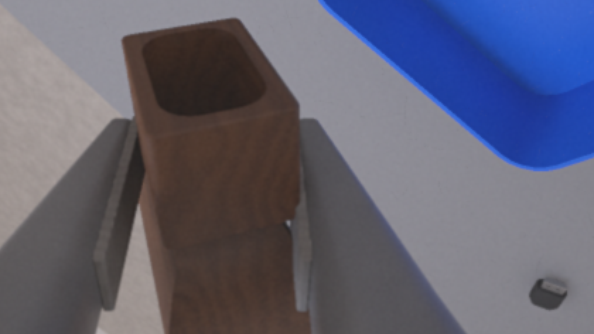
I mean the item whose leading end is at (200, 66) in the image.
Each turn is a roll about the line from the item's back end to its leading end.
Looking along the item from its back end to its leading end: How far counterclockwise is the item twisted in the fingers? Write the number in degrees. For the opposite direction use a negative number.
-16
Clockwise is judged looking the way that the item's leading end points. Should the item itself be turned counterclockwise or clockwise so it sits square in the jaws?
Counterclockwise
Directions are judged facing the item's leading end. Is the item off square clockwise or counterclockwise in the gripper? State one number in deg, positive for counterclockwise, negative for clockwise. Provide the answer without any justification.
16
